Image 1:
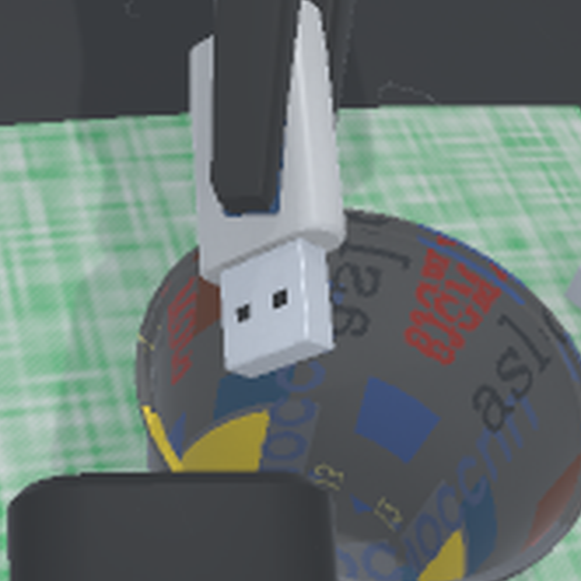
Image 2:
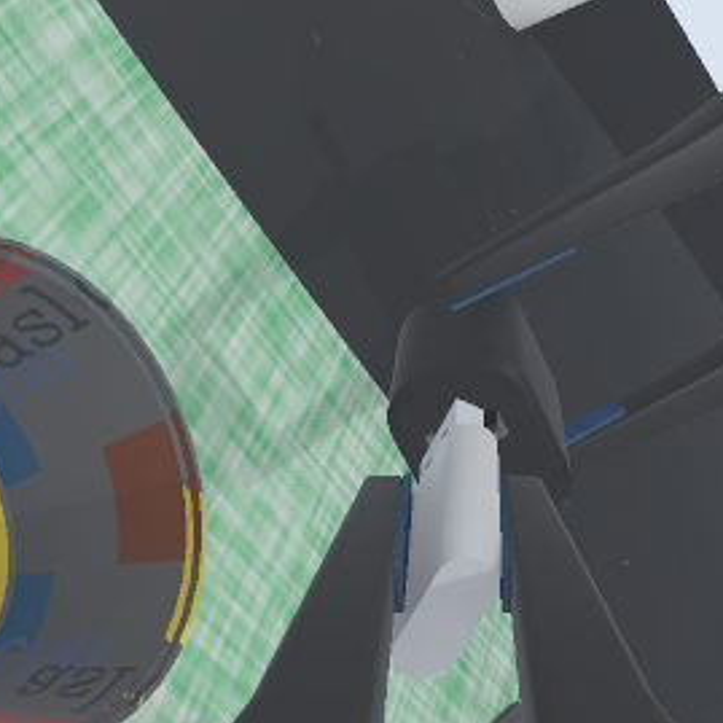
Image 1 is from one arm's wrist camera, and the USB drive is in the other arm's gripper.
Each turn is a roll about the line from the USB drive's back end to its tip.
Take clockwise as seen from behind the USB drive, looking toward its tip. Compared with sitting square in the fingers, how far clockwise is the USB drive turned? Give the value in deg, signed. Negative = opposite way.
26

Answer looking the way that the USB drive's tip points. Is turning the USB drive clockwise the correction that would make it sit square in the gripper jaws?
no
